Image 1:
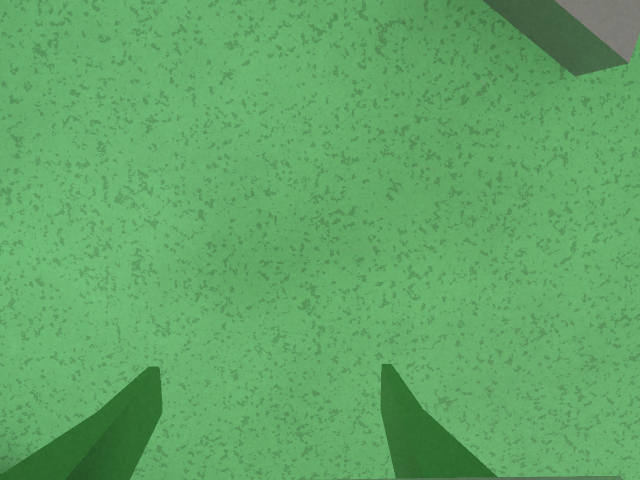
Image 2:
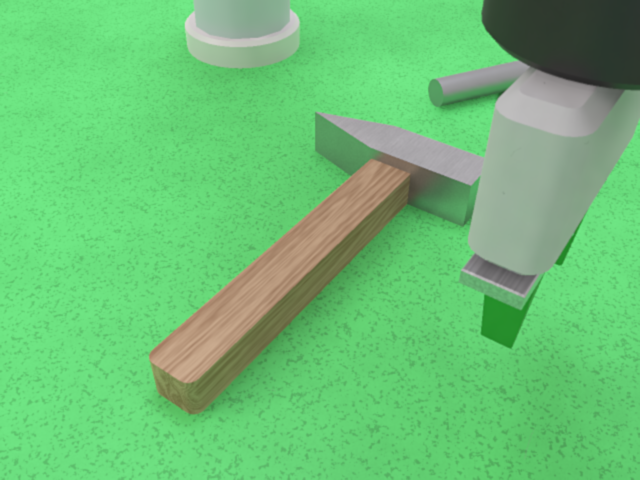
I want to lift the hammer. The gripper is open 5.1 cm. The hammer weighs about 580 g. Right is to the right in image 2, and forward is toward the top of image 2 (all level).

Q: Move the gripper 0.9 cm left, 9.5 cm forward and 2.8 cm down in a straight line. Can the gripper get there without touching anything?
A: No.
